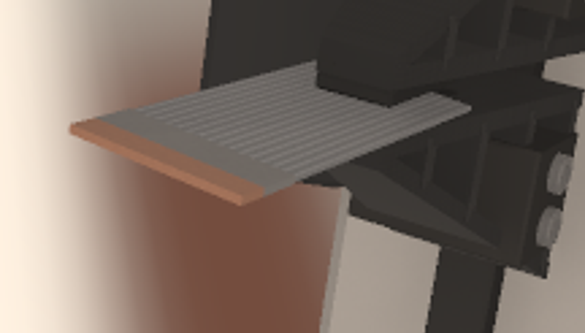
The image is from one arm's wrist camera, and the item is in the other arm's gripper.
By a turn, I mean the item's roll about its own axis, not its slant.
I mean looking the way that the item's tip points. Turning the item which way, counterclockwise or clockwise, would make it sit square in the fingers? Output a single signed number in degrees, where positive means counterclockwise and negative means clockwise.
-4.6
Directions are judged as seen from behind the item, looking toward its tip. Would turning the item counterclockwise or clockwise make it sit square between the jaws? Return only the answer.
clockwise
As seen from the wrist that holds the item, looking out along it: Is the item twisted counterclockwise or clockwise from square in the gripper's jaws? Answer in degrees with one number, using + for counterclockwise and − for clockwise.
4.6
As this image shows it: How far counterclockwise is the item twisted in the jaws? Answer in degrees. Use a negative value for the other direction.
-4.6
